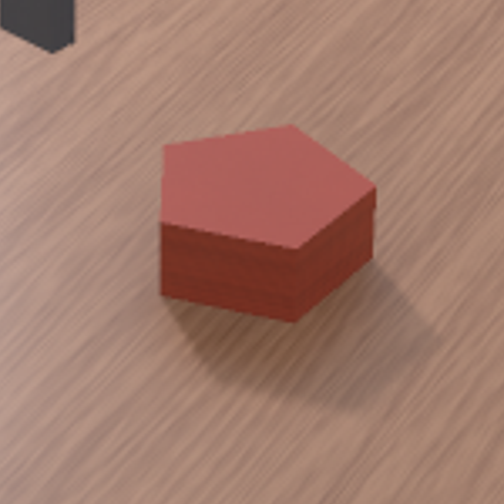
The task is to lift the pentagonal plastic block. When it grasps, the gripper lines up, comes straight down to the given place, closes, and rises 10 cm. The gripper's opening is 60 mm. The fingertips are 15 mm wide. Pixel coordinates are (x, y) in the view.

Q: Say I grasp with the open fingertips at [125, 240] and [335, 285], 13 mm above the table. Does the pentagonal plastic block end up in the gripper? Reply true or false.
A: true
